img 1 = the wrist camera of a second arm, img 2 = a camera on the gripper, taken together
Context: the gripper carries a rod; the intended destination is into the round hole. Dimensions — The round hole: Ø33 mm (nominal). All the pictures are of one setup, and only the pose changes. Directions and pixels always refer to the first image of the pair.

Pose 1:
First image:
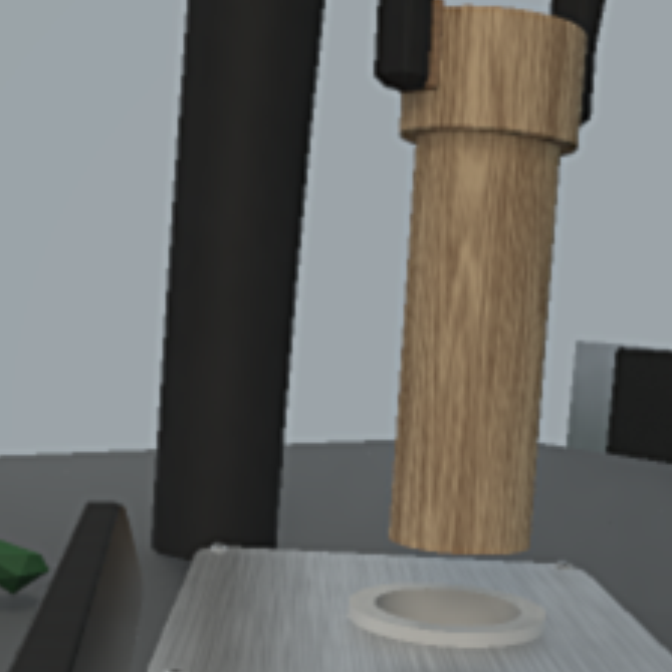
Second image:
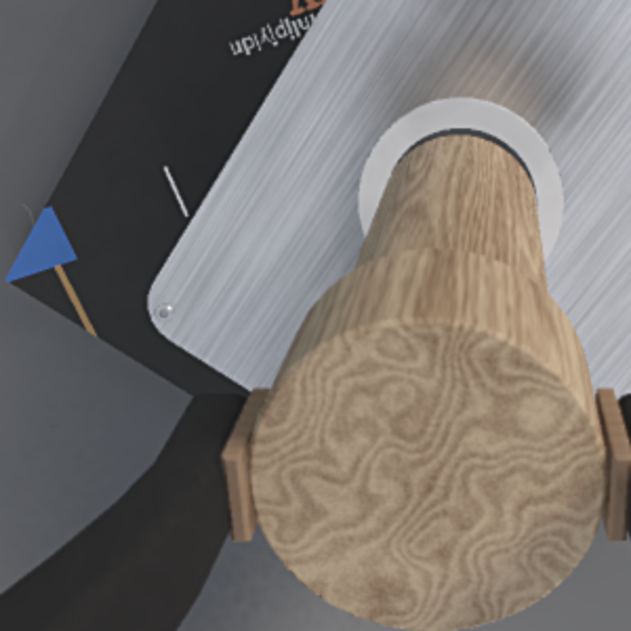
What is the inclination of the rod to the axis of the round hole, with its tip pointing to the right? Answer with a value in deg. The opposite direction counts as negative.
1

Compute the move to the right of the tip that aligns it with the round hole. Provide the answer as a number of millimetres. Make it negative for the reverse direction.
-1.3

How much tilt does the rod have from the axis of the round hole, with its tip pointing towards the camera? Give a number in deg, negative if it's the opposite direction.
1

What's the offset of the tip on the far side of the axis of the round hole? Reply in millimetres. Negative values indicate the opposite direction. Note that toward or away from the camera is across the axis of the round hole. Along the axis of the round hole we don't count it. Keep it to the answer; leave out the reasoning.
-1.6

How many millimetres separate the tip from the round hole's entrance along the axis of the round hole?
15.2 mm

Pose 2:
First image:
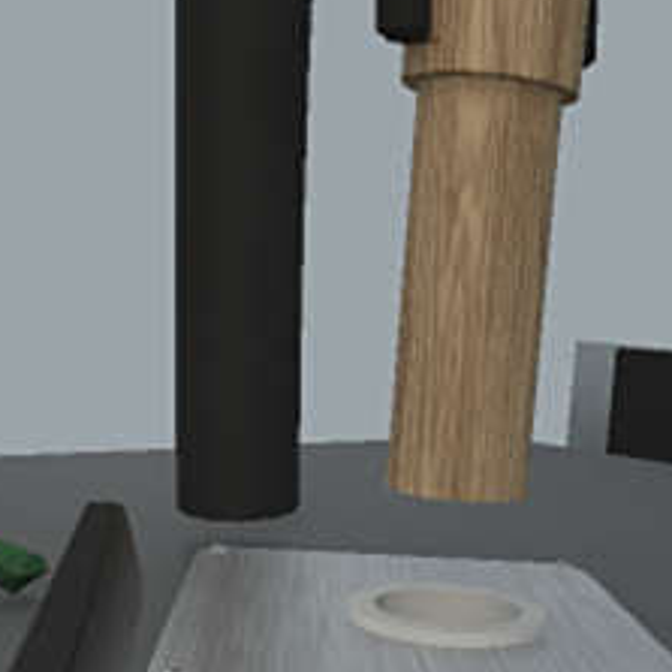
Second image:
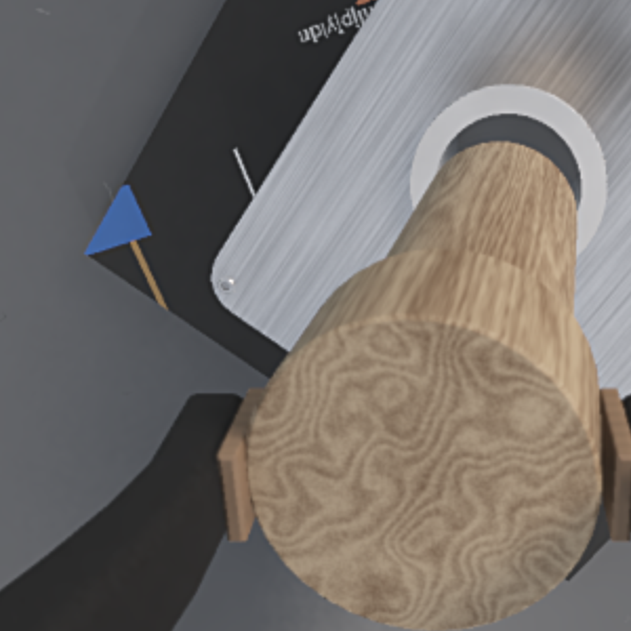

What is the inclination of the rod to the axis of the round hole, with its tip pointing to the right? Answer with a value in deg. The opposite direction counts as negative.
0

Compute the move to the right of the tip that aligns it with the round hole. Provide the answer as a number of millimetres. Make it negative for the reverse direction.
0.3

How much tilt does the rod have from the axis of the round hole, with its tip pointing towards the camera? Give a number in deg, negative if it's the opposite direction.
0

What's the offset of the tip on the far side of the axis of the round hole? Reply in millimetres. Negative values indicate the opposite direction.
0.1

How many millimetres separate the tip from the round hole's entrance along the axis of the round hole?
26.4 mm
